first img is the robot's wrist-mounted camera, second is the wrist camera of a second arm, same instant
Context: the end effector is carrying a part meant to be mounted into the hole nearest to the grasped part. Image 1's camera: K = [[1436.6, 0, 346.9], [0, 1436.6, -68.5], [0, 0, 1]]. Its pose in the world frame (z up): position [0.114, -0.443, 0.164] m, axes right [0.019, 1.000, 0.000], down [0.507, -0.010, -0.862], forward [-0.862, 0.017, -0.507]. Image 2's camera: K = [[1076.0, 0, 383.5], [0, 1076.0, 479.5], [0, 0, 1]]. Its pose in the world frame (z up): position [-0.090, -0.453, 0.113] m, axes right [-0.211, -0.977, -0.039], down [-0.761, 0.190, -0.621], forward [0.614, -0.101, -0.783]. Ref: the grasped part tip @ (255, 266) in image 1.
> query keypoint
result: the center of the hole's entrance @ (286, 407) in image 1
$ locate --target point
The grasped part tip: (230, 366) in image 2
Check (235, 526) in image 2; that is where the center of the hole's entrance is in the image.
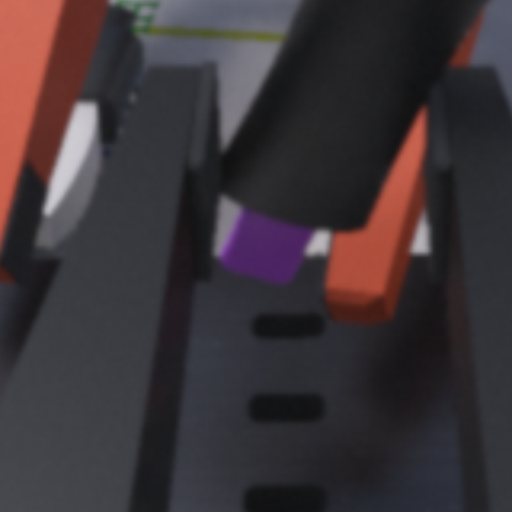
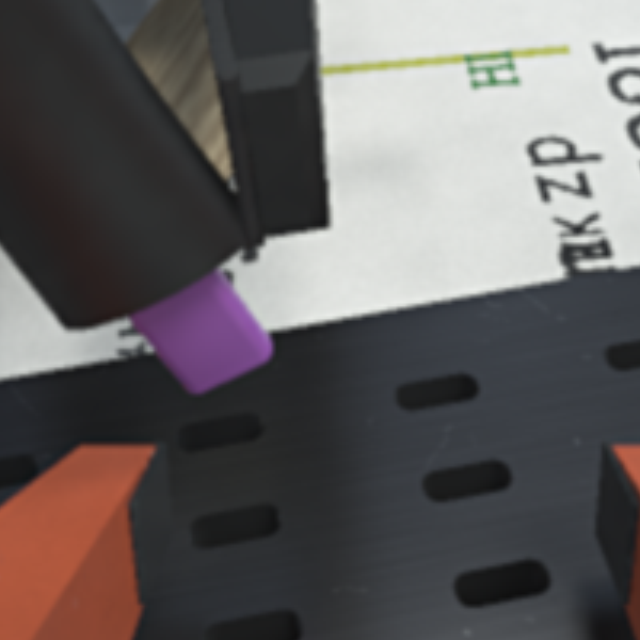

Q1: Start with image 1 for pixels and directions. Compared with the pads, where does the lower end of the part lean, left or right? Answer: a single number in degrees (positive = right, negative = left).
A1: -21

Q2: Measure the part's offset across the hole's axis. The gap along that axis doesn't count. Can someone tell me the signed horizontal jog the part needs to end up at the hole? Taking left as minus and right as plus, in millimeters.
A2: +3.3 mm

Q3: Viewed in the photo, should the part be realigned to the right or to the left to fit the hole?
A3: Right

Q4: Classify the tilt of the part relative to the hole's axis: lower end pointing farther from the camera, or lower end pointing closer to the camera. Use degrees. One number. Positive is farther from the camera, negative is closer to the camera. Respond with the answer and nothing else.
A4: 6

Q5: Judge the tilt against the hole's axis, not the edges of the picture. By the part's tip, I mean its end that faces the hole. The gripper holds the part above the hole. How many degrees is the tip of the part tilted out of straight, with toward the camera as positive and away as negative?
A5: -6°

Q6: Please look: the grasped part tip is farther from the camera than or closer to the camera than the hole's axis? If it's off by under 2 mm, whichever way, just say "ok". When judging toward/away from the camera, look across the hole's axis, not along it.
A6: ok

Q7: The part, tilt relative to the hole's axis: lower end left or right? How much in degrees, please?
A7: Left, 21°

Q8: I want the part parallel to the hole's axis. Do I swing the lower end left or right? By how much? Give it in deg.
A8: Right, 21°

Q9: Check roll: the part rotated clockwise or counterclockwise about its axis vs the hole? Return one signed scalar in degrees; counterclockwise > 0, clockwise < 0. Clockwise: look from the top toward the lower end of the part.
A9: -1

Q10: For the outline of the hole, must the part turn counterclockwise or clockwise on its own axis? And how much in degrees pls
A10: Counterclockwise, 1°
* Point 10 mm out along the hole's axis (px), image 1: (284, 352)
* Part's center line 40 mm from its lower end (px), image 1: (377, 28)
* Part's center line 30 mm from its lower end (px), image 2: (27, 106)
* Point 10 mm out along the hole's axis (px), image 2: (221, 470)
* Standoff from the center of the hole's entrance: 24.8 mm
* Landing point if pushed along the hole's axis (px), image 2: (263, 521)
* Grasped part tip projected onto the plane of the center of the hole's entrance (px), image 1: (261, 407)
